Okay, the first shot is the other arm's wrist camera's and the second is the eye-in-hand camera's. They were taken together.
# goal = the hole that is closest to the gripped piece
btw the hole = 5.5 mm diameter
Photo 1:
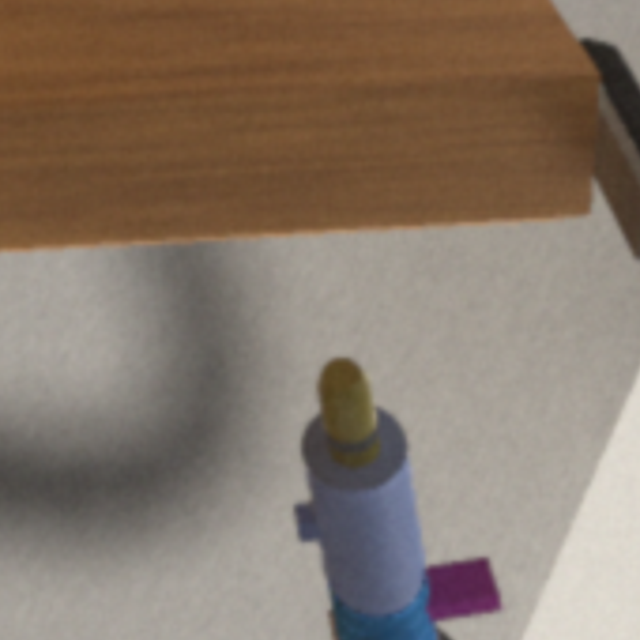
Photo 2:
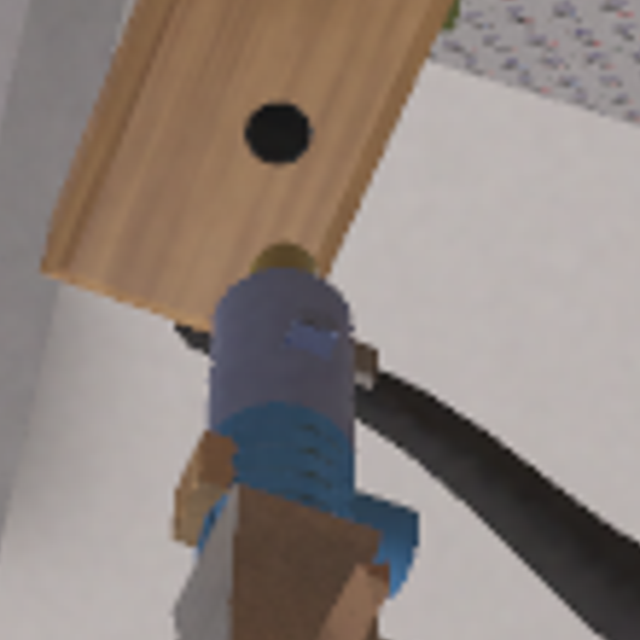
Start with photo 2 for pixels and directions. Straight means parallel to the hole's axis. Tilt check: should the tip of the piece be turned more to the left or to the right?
left

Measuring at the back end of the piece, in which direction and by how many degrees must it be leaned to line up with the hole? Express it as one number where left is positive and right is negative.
-2.2°

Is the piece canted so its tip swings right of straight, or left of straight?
Right

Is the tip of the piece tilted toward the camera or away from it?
toward

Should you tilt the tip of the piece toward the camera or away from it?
away

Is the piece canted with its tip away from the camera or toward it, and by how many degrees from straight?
Tip toward the camera, 7.2°

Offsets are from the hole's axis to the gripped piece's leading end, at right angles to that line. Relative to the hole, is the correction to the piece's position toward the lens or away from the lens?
Toward the lens

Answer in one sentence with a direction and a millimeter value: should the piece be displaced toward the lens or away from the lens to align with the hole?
It should be displaced 2.4 mm toward the lens.
